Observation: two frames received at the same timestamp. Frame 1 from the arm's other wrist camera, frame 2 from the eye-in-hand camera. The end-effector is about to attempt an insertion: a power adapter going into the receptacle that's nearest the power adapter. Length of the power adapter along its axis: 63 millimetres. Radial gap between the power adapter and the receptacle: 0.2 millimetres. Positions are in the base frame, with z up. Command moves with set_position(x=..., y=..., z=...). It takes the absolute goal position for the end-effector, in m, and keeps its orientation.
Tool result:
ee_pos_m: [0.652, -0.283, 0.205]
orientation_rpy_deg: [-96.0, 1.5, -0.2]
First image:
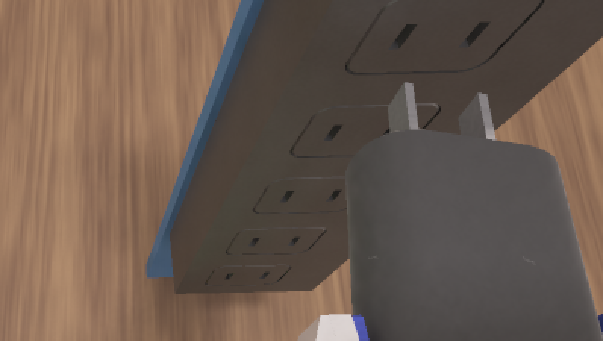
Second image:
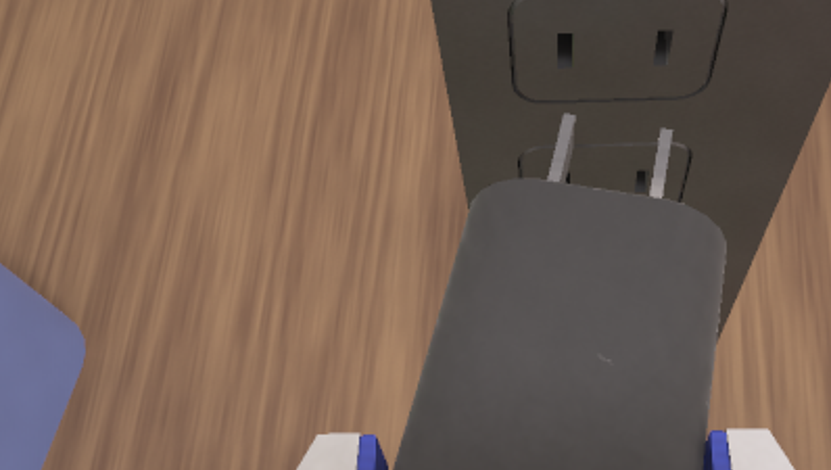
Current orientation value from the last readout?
[-96.0, 1.5, -0.2]
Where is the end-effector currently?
[0.652, -0.283, 0.205]
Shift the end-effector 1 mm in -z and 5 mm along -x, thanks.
set_position(x=0.647, y=-0.283, z=0.204)
